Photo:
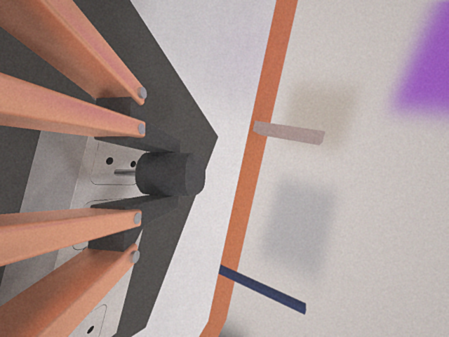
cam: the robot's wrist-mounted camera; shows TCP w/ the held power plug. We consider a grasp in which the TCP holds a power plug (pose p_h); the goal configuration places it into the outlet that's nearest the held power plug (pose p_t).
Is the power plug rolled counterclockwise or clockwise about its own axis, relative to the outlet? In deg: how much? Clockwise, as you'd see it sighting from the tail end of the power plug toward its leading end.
1.1 degrees counterclockwise
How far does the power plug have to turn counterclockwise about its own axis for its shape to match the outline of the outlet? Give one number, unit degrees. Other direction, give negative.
-1.1
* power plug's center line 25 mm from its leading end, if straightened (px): [155, 182]
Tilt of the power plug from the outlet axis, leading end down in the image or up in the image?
down
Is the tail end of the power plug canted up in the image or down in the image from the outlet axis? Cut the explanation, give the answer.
up
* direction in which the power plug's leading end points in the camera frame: [-0.99, -0.02, 0.16]
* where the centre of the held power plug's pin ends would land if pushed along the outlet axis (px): [119, 170]
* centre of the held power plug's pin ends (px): [126, 172]
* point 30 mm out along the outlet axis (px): [156, 173]
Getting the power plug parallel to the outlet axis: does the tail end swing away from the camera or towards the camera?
towards
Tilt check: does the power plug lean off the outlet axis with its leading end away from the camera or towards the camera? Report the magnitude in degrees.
9.3 degrees towards
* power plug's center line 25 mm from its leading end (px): [161, 173]
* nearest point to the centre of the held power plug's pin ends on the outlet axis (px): [128, 164]
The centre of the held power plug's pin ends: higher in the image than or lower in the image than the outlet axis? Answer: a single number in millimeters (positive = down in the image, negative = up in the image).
6
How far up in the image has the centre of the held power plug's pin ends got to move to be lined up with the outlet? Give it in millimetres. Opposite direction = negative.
6
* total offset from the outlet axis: 6 mm
